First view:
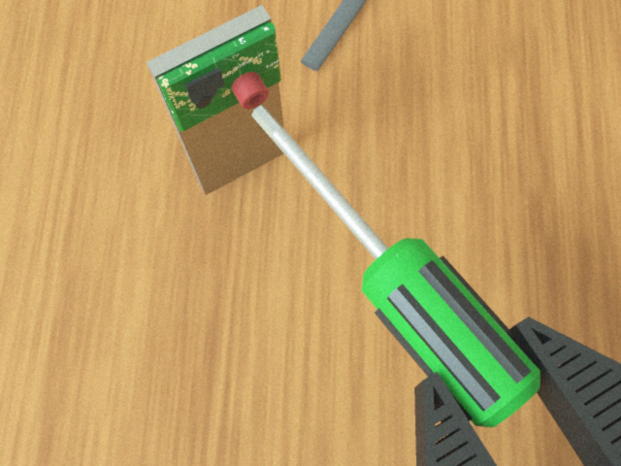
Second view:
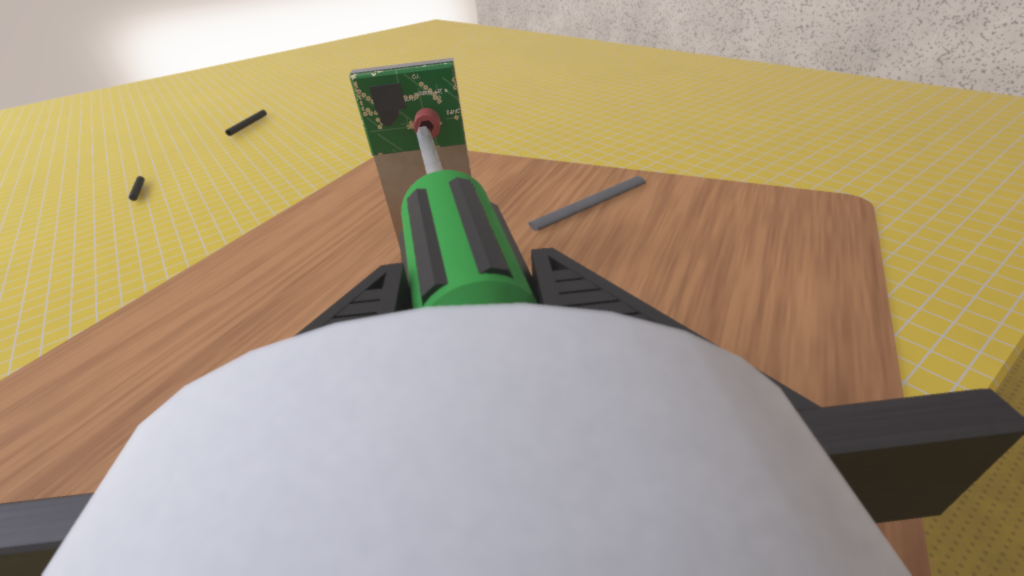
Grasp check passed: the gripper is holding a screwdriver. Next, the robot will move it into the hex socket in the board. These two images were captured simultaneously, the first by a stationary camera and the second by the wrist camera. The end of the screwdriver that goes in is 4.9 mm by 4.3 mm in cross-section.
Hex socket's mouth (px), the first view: [256, 99]
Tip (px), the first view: [257, 110]
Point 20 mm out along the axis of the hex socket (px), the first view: [288, 152]
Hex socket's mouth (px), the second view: [426, 127]
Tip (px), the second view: [423, 132]
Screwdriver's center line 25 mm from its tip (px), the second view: [430, 158]
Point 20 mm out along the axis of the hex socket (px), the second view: [423, 147]
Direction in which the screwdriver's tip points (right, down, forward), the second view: [-0.24, -0.58, 0.77]
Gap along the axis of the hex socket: 3.0 mm
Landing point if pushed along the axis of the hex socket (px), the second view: [423, 129]
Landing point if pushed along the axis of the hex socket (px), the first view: [252, 102]
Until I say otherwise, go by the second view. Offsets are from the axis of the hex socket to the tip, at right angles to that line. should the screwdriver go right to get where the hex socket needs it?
yes
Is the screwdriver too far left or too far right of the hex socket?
left
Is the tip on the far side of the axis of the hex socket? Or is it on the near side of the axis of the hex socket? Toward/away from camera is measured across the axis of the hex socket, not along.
Far side
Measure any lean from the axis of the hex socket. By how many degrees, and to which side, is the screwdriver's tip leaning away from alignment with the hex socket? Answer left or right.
8 degrees, left
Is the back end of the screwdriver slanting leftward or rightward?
It slants rightward.
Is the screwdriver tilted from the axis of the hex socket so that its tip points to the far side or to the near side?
Far side
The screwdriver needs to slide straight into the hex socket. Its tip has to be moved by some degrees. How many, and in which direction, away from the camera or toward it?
3 degrees, toward the camera.
